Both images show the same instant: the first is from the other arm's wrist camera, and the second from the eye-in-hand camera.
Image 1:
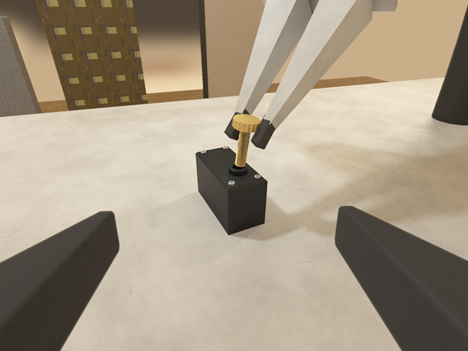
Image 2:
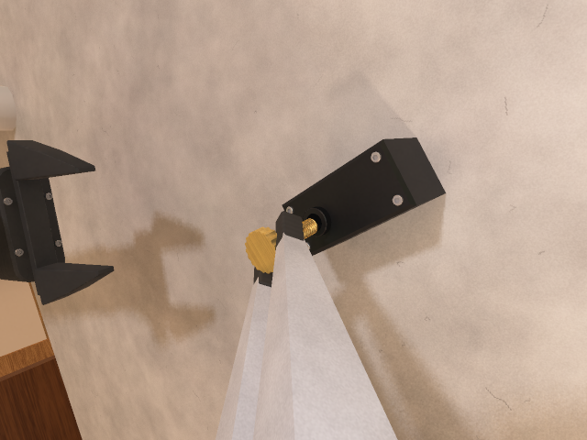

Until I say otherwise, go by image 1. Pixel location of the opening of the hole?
(238, 166)
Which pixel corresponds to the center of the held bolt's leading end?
(240, 164)
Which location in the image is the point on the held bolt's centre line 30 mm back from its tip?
(246, 126)
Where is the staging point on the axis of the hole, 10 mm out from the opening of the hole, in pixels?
(238, 154)
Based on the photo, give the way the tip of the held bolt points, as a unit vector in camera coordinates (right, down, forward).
[-0.13, 0.84, 0.53]
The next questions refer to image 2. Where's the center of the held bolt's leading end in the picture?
(311, 225)
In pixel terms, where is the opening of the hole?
(314, 222)
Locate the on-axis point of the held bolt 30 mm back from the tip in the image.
(269, 247)
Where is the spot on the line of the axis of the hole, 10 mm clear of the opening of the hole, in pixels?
(301, 226)
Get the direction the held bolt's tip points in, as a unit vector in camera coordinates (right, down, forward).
[0.63, -0.30, 0.71]
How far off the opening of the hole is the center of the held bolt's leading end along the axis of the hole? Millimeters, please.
2.0 mm
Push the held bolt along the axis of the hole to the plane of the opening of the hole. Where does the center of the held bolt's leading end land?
(314, 225)
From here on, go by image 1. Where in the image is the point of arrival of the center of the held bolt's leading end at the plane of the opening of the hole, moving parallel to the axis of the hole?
(240, 166)
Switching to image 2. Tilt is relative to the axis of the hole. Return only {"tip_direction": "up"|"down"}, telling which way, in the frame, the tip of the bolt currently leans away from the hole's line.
{"tip_direction": "up"}
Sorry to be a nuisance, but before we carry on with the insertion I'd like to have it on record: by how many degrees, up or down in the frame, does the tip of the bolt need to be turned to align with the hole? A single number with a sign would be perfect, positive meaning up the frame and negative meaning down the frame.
-6°
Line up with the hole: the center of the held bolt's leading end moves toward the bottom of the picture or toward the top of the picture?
up
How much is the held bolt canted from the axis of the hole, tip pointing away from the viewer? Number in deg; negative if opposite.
-4
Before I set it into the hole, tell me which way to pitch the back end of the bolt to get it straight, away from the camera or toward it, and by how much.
Toward the camera by 4°
